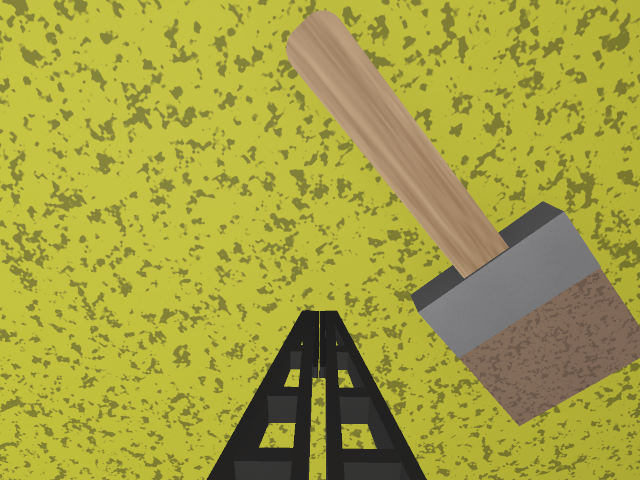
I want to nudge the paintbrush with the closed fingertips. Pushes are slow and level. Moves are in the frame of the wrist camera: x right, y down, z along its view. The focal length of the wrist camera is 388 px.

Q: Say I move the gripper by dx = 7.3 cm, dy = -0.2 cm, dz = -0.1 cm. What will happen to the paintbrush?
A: It slides, and turns counterclockwise by about 20° (seen from above).

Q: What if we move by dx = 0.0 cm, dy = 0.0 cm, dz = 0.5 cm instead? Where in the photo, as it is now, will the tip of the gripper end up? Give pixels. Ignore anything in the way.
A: (319, 312)

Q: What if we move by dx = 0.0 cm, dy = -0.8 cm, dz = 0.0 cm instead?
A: (319, 294)
